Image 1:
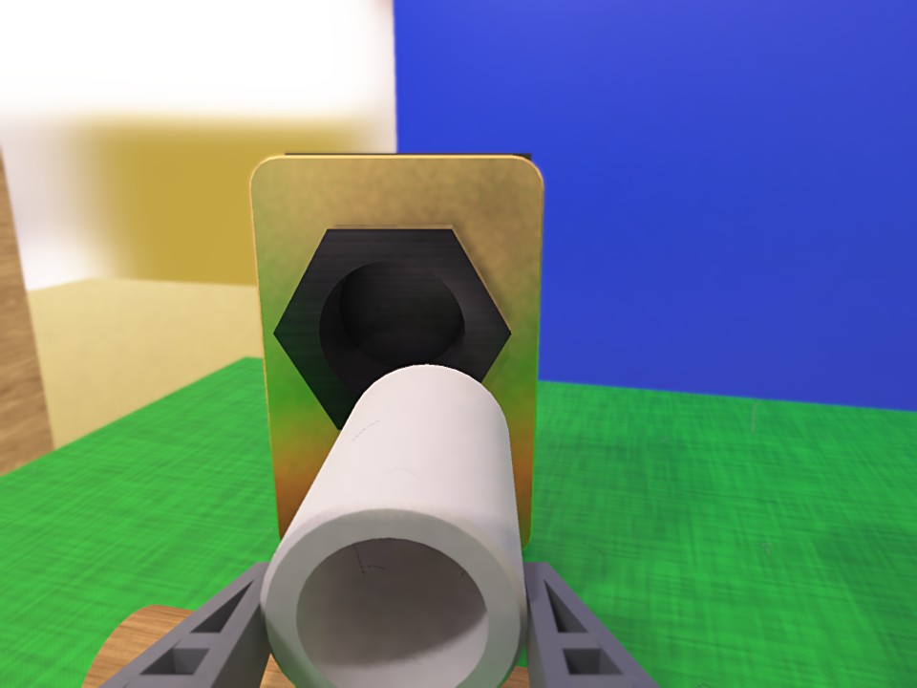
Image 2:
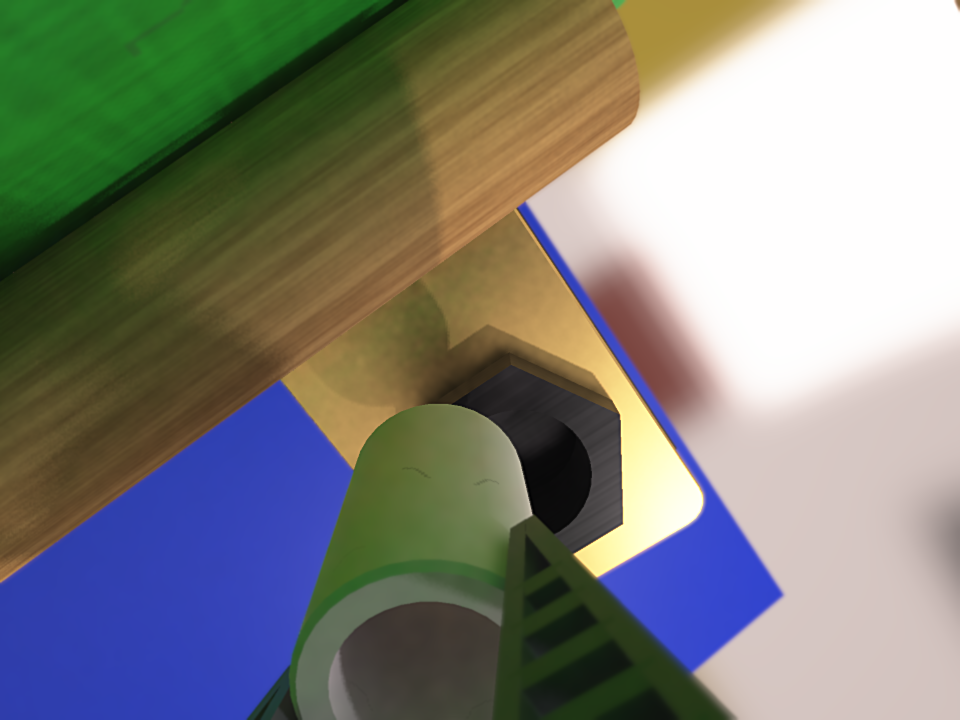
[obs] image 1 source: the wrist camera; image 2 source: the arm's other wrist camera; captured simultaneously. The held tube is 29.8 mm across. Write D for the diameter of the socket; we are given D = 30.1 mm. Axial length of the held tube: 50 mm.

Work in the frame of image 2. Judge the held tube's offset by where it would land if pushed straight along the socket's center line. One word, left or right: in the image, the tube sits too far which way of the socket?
left
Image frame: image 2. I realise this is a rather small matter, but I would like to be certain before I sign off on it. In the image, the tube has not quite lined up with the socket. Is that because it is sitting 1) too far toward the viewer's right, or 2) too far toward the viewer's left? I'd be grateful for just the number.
2
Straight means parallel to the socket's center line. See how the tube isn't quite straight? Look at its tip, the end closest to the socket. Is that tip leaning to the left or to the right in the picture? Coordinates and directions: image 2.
Left
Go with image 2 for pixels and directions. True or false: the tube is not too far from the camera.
True
